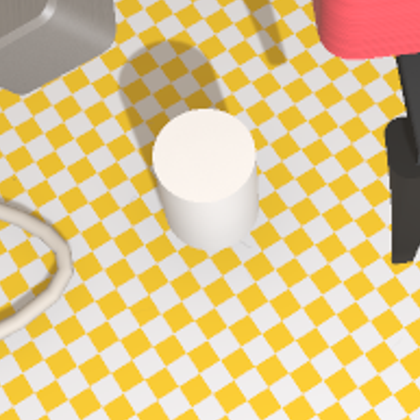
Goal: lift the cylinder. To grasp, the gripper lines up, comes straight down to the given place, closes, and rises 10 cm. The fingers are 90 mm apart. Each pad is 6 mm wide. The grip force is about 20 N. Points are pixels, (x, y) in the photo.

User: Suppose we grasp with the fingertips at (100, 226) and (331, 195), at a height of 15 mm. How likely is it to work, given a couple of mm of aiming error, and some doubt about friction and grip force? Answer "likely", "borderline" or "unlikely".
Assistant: likely
